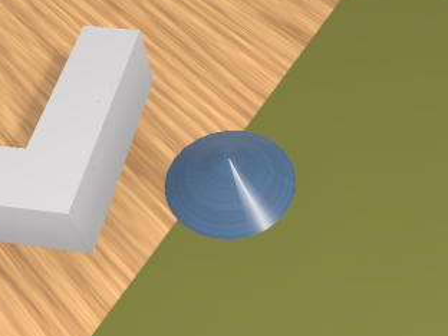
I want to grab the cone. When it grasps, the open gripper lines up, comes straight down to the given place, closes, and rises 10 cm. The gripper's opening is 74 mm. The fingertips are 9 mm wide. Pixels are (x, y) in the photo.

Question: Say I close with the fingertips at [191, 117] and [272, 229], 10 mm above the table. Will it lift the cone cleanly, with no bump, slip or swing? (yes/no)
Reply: no
